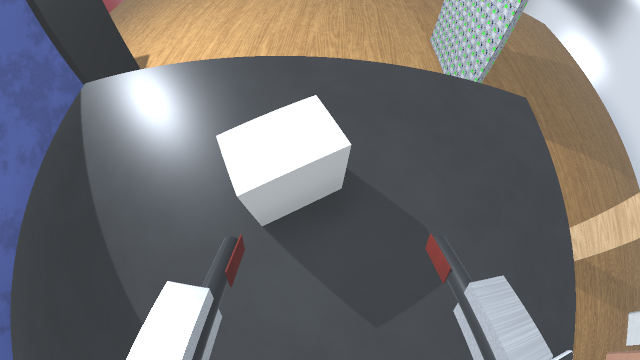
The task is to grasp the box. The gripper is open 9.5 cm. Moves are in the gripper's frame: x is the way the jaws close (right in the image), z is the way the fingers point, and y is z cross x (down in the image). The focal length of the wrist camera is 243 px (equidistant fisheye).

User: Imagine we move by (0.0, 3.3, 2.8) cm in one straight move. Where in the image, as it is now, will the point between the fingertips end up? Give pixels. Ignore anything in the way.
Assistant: (333, 255)

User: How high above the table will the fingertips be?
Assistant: 3.5 cm

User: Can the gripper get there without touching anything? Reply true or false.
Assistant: true

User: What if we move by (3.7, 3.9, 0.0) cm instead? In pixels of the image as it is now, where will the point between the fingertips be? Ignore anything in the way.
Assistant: (395, 290)

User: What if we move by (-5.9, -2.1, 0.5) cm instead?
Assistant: (217, 201)
